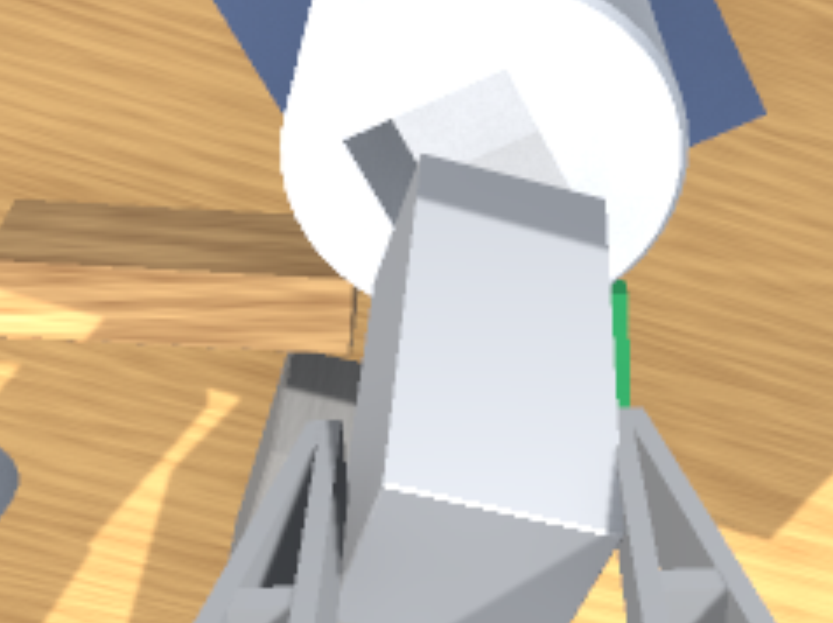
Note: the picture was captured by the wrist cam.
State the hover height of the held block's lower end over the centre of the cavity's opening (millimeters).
17.2 mm

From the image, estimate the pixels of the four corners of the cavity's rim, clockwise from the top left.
(342, 140), (506, 68), (581, 209), (423, 276)

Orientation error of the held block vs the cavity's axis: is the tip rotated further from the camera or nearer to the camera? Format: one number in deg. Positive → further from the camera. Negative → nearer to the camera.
-11

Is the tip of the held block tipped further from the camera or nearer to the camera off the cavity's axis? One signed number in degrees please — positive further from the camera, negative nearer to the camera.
-11

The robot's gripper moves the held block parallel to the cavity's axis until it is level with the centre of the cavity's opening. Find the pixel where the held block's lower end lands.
(483, 171)

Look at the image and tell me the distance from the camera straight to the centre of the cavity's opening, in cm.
19.7 cm

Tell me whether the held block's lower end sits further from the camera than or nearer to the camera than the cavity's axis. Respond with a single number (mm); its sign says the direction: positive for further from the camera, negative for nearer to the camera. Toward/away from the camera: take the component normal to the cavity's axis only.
-0.6

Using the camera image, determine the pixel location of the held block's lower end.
(486, 239)

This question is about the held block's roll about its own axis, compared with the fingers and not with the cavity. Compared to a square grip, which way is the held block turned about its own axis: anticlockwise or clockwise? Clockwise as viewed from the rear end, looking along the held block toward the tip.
clockwise

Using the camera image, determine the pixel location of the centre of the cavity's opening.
(463, 175)

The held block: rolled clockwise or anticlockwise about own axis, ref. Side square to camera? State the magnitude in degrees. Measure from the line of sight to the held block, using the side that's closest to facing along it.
clockwise, 15°

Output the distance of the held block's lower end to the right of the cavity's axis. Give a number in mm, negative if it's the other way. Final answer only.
3.0

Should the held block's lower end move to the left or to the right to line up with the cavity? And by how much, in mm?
left, 3.0 mm

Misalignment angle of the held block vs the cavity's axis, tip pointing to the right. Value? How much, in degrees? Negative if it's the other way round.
4
